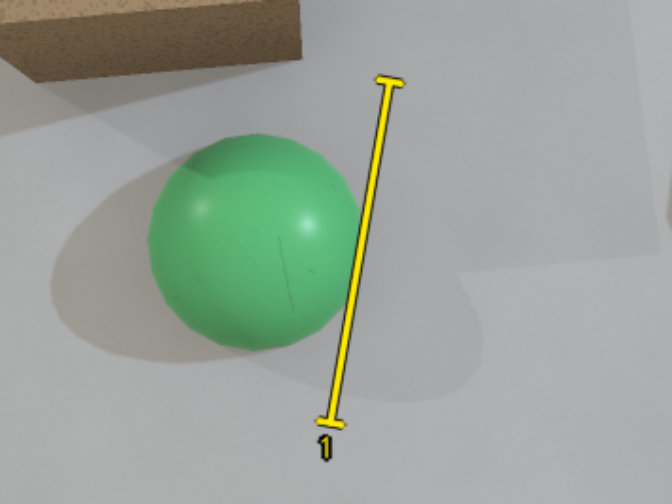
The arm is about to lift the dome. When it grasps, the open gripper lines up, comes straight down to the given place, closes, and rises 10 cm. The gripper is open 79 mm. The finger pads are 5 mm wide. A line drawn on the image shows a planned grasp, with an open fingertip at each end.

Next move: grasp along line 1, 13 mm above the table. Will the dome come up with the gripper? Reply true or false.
false
